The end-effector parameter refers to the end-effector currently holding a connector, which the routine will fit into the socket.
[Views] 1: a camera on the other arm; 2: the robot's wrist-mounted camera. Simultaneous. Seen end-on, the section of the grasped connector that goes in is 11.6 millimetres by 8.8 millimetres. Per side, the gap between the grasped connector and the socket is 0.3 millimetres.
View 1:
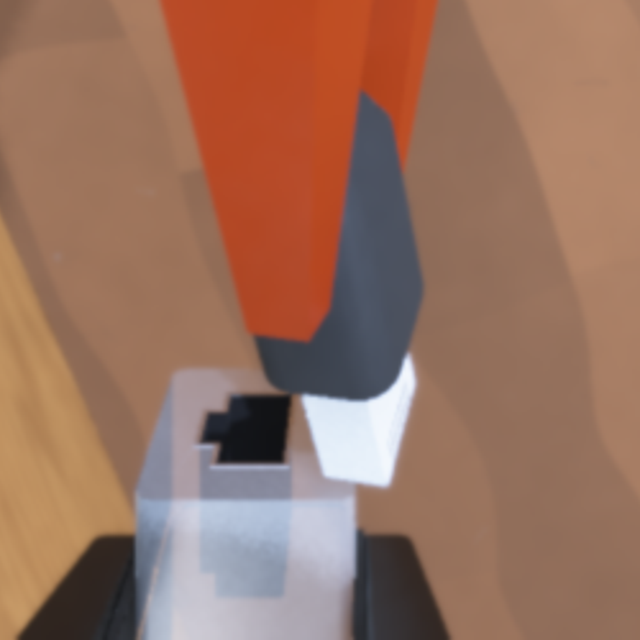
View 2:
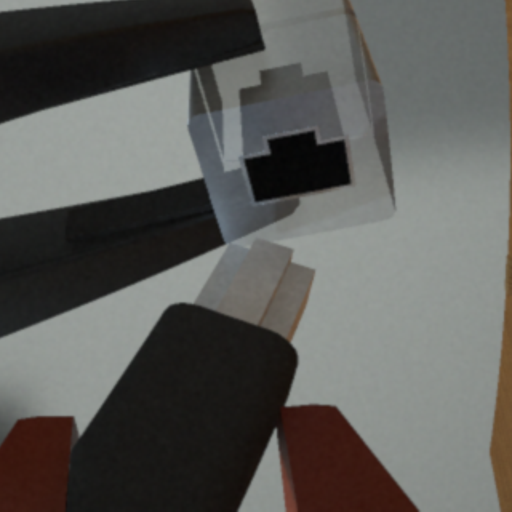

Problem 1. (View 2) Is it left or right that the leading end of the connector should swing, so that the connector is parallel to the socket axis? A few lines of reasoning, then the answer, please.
Leading end at (269, 273)
30 mm back along its center line: (174, 454)
If it were straight, that would be at (281, 485)
The difference has a component of 103.0 px left
At about 9.78 px/mm, that's 103.0 / 9.78 = 10.5 mm
Its back end leans asin(10.5 / 30) = 20° that way, so its leading end points right
Final answer: left

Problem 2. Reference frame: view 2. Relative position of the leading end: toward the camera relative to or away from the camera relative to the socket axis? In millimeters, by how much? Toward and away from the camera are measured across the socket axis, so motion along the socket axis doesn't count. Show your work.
View 2: leading end at (269, 273), socket at (298, 171)
View 1: leading end at (371, 429), socket at (256, 428)
Let g be the gap along the axis, d the offset away from view 2's camera, and s the offset to the right in view 2
s ≈ -5.0 mm
In view 2 it looks 12.5 mm out along the axis: 0.65 g + 0.76 d + 0.03 s = 12.5
In view 1 it looks -0.8 mm out along the axis: 0.83 g - 0.1 d + 0.54 s = -0.8
Solving: g = 3.9 mm, d = 13.3 mm
Final answer: away, 13.3 mm

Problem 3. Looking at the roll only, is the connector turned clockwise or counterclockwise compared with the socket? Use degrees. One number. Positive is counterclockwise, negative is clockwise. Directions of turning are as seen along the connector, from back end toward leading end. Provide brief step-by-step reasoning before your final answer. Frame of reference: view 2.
Across its leading end, its midline runs from (227, 259) to (311, 286)
Matched to the socket, that would run from (228, 269) to (312, 276)
So it's rolled about 18° clockwise
Final answer: -18

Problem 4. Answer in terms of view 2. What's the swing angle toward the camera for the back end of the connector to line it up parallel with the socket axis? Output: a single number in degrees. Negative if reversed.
-9
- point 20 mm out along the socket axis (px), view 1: (256, 255)
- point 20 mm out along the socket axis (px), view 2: (316, 299)
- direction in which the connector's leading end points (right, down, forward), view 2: [0.43, -0.45, 0.78]
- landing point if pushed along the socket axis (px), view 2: (267, 251)
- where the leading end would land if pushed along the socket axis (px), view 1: (371, 465)
